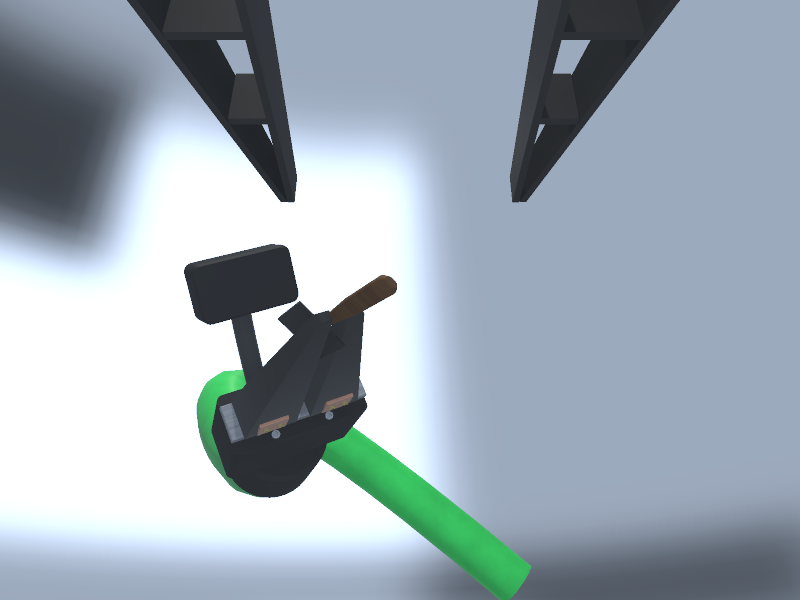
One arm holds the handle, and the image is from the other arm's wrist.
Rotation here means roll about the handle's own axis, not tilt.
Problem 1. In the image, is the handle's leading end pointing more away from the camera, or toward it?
Toward
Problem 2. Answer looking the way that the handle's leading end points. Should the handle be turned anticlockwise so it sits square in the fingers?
Yes
